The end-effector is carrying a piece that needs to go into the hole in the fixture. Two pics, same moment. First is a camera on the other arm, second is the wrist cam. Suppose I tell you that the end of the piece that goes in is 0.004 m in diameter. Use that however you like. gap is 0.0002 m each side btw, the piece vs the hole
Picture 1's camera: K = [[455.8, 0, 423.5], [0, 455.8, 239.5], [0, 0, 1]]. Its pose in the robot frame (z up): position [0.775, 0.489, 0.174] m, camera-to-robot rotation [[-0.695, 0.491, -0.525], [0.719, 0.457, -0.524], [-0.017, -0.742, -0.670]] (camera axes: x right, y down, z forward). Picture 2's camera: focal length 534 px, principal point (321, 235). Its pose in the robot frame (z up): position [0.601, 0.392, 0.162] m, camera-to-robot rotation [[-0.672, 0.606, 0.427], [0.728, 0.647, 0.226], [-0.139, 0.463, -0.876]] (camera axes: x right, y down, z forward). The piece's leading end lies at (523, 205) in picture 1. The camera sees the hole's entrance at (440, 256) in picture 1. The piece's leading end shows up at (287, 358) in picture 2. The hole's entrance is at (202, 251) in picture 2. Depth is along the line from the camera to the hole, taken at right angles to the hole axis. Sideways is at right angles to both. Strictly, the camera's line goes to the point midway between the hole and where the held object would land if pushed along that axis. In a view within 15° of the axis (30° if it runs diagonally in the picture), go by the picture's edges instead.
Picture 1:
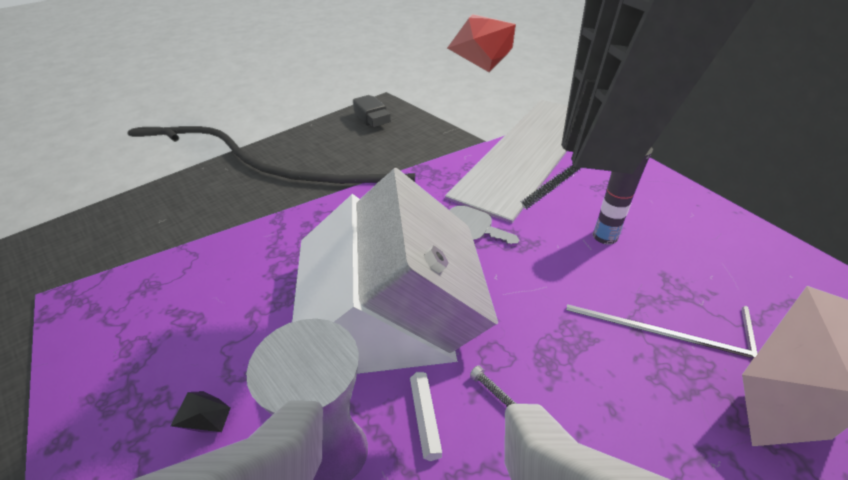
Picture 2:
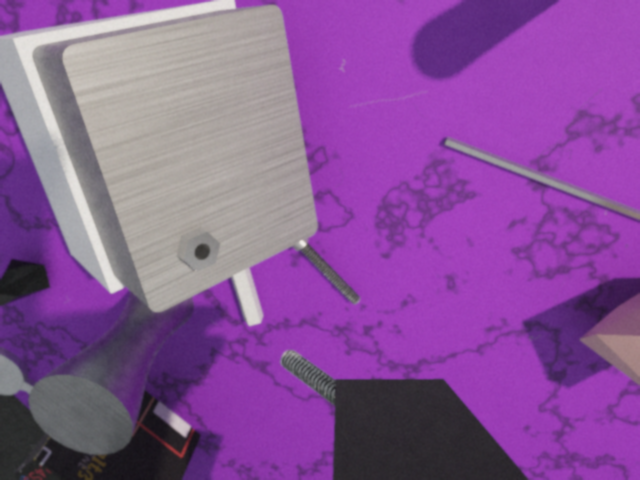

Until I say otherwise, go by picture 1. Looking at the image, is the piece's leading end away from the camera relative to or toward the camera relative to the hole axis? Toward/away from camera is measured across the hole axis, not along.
Toward

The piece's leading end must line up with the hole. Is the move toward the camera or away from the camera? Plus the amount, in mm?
10.4 mm away

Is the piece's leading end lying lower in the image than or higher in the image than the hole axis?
Lower

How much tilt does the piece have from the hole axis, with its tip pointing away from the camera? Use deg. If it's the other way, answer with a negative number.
0

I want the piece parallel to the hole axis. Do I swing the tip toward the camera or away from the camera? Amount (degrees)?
0°
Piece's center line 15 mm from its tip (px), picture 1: (561, 177)
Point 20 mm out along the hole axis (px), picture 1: (479, 226)
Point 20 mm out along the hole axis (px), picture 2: (244, 276)
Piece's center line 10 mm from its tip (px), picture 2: (318, 380)
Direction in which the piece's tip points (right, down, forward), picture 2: [-0.63, -0.26, 0.73]
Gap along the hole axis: 39.3 mm
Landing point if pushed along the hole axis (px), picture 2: (197, 292)
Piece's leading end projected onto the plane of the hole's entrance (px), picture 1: (436, 269)
